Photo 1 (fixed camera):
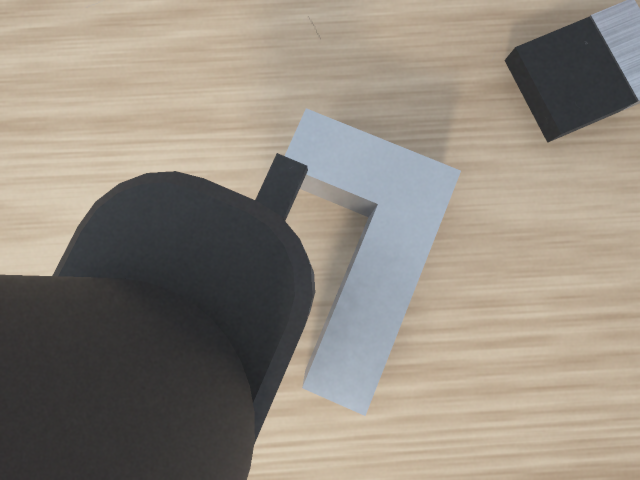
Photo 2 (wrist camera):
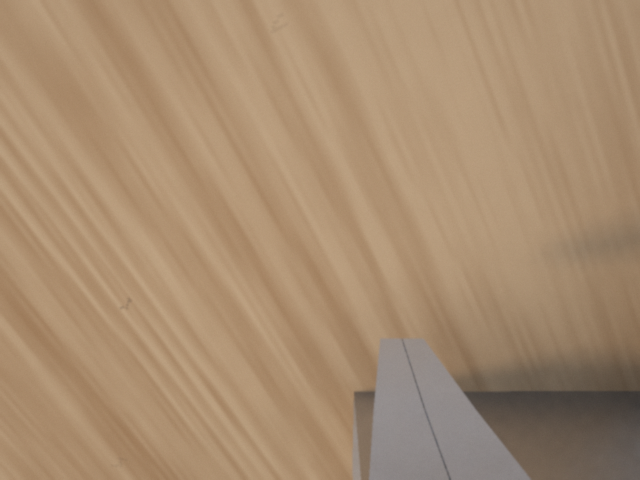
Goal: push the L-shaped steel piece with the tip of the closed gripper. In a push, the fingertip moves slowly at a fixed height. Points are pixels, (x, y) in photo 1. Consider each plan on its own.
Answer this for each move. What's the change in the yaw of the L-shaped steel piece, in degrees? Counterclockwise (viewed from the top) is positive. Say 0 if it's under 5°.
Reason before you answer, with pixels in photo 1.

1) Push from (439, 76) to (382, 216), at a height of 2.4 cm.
Center of mass: (366, 243)
Looking along the push, its line passes 0.1 cm left of the center of mass.
That leaves almost no lever to turn it.
Answer: 0

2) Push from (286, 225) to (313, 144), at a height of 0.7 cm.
Center of mass: (366, 243)
Looking along the push, its line passes 4.2 cm left of the center of mass.
Pushing on the left turns it clockwise.
Answer: -23

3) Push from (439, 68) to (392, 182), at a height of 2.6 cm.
Center of mass: (366, 243)
Looking along the push, its line passes 0.1 cm right of the center of mass.
That leaves almost no lever to turn it.
Answer: 0

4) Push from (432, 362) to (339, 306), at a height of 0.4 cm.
Center of mass: (366, 243)
Looking along the push, its line passes 3.3 cm left of the center of mass.
Pushing on the left turns it clockwise.
Answer: -22

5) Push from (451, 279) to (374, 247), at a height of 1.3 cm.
Center of mass: (366, 243)
The line of the push goes through the center of mass.
That leaves almost no lever to turn it.
Answer: 0
